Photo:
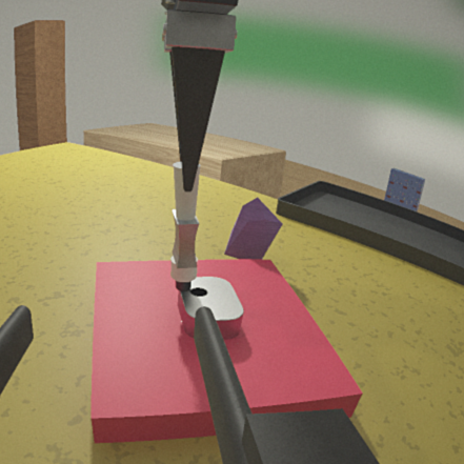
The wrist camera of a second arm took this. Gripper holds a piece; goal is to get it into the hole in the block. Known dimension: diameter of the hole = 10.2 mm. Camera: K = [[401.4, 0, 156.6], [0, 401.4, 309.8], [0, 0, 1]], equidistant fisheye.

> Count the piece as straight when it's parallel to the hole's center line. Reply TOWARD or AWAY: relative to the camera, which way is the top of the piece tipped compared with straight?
TOWARD

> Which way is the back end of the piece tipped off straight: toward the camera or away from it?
The back end is tipped toward the camera.

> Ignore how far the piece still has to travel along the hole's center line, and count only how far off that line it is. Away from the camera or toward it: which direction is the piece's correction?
Toward the camera.

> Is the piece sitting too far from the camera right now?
Yes

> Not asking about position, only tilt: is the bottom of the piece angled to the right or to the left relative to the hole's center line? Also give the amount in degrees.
Right, 2°

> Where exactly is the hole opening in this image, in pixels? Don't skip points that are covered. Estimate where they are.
[199, 291]

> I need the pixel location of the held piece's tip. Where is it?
[183, 287]

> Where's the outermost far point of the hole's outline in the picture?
[199, 287]

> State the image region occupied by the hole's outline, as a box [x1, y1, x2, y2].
[190, 287, 207, 296]

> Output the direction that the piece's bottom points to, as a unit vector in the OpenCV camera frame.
[0.01, 0.80, 0.59]

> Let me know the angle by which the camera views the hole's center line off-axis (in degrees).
59°

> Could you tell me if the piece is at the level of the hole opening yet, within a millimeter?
Yes

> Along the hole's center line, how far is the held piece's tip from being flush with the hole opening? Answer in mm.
0.4 mm

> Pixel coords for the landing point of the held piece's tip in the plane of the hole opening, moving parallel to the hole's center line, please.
[183, 288]

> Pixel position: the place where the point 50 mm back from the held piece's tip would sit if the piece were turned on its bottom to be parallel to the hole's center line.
[188, 210]
